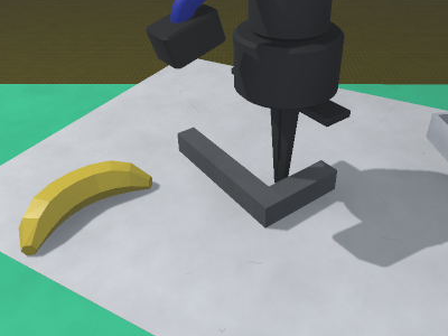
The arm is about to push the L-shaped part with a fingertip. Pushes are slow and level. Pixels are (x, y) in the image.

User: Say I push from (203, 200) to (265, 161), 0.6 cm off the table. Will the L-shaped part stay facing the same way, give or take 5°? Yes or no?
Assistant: No
